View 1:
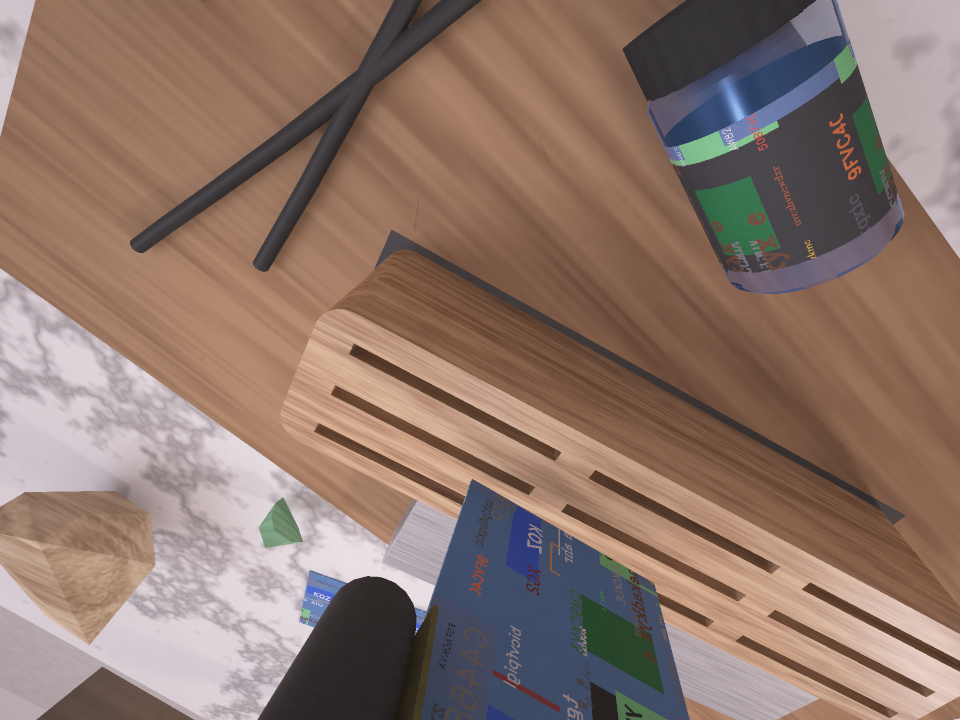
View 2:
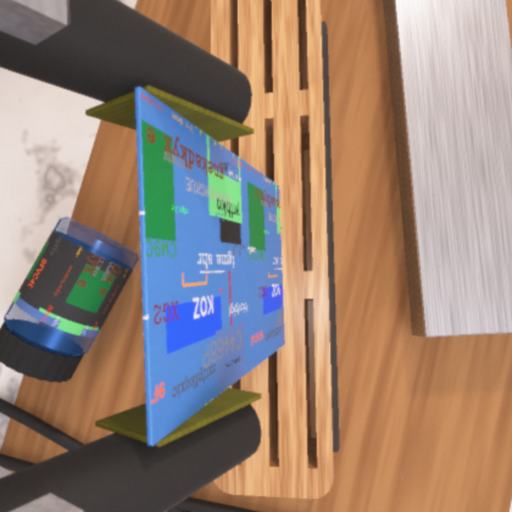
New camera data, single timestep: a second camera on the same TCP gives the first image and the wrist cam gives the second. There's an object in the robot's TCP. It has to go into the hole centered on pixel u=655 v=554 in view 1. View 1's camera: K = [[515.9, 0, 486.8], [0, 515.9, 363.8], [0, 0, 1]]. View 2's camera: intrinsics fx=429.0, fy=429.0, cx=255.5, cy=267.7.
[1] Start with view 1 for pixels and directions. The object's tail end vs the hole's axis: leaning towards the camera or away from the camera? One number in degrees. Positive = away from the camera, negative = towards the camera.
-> -10.1
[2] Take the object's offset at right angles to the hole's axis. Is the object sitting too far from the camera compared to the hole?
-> No
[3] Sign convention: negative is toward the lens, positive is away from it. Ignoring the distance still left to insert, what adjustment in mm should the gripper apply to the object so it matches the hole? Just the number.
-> 13.6
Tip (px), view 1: (562, 532)
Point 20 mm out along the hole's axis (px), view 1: (670, 620)
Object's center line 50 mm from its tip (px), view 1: (564, 709)
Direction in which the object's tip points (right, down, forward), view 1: [0.13, -0.27, 0.95]
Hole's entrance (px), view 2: (270, 193)
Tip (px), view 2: (281, 265)
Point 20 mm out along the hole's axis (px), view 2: (262, 176)
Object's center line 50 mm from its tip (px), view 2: (228, 265)
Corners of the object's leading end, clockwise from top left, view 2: (277, 190), (279, 190), (285, 340), (282, 340)
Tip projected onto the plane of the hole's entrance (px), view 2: (282, 266)
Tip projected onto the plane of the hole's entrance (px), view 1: (562, 520)
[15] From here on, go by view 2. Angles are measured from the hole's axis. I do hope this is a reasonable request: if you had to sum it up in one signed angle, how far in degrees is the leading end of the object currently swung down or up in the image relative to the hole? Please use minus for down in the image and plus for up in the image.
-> +5.7°
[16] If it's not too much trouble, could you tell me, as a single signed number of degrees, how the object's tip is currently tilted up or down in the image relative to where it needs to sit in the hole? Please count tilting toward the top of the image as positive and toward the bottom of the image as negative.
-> +5.7°
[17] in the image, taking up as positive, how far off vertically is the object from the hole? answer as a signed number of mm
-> -26.2 mm
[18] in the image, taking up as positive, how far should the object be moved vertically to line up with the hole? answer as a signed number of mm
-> +26.2 mm
